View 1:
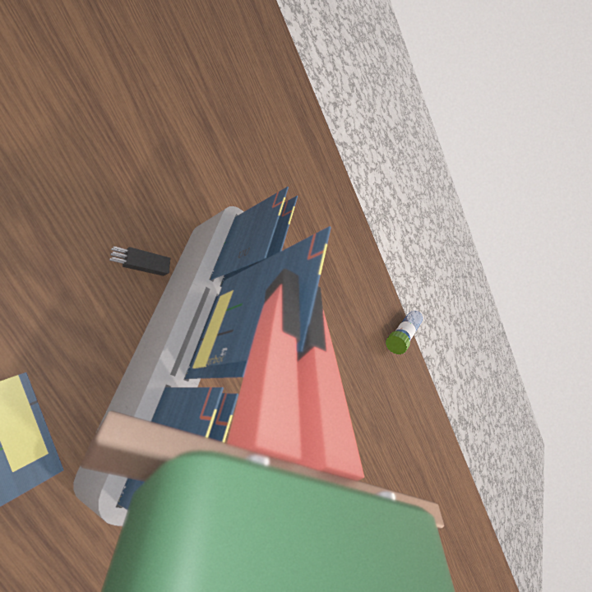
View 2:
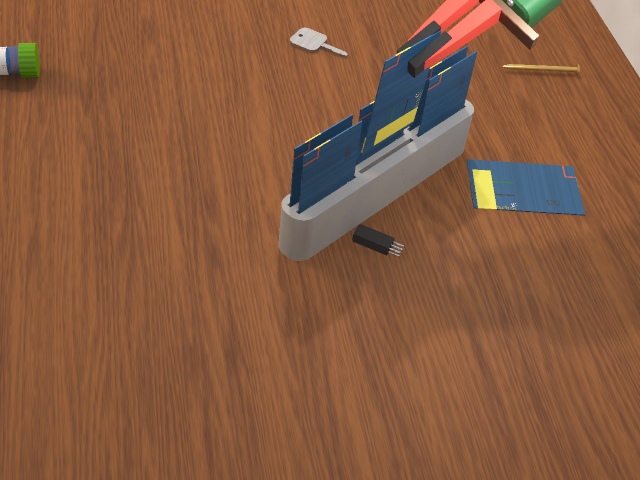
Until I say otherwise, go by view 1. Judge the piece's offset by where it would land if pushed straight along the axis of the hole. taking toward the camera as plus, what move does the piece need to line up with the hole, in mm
+1.8 mm
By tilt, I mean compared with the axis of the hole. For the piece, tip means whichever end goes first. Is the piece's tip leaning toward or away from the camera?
It's leaning away from the camera.
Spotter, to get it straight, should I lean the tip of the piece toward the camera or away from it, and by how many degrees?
Toward the camera, 4.2°
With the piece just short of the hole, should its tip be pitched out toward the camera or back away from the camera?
Out toward the camera
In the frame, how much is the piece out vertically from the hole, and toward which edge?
1.6 mm, toward the top edge
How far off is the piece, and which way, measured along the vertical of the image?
1.6 mm toward the top
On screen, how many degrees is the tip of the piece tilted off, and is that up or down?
3.0°, down
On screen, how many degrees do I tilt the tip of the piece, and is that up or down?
3.0°, up
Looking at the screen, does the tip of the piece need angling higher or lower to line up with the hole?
Higher
